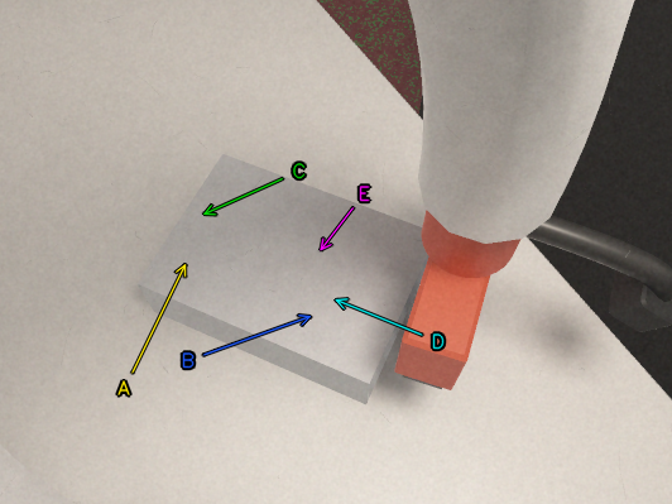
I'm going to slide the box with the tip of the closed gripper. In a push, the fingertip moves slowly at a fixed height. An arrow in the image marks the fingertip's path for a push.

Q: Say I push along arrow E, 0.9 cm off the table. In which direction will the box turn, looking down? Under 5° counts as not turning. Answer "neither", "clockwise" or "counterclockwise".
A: neither
